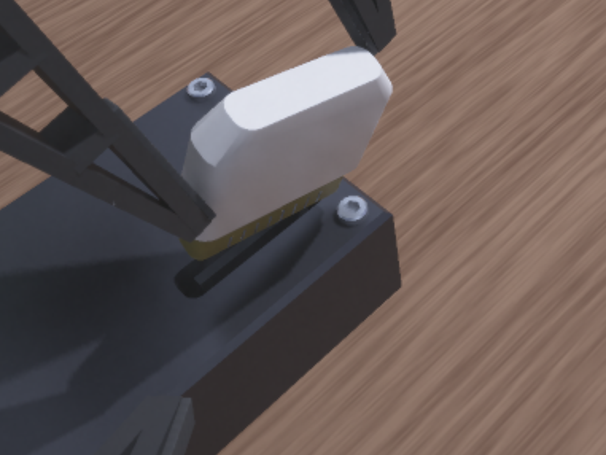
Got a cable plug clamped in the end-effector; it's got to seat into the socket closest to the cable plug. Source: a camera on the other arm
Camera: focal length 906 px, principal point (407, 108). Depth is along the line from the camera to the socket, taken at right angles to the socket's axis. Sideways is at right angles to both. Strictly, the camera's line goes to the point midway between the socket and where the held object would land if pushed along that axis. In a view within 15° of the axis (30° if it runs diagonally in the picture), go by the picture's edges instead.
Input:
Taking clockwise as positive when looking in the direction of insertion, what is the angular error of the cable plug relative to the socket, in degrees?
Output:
4°
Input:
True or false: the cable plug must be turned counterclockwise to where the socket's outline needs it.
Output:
True
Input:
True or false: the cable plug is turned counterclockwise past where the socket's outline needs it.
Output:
False
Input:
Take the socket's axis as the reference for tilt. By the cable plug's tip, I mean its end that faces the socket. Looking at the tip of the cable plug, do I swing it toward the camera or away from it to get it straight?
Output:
Toward
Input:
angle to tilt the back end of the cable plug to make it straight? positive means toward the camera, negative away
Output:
-10°
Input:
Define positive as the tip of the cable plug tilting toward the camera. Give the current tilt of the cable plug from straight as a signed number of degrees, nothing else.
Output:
-10
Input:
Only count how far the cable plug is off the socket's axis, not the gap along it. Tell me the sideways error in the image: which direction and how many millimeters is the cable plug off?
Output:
Right, 3.4 mm
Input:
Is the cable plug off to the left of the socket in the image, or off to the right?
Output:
It's off to the right.
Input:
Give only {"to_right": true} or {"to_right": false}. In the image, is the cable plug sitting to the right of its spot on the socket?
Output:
{"to_right": true}
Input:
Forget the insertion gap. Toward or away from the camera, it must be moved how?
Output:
Away from the camera
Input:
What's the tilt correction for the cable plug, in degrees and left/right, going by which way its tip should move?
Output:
19° right
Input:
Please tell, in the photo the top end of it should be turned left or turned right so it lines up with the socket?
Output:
left
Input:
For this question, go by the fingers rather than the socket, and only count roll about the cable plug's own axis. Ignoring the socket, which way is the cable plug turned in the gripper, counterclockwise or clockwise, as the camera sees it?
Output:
It's turned clockwise in the gripper.
